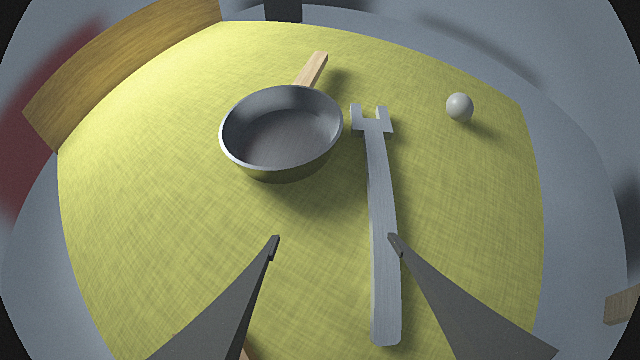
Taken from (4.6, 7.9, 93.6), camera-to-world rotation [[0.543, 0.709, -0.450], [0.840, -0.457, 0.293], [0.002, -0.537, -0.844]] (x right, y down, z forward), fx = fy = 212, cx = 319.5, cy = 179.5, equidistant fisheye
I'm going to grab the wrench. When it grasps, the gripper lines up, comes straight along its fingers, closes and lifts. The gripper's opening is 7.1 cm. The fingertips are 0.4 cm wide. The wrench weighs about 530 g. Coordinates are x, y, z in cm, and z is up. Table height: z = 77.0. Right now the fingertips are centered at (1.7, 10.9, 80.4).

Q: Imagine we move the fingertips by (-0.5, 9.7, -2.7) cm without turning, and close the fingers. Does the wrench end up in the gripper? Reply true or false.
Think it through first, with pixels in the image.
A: Open fingertips: (378, 184) and (443, 183)
Their height above the table: 0.7 cm
Way in: a finger hits the wrench at (379, 188).
Answer: false
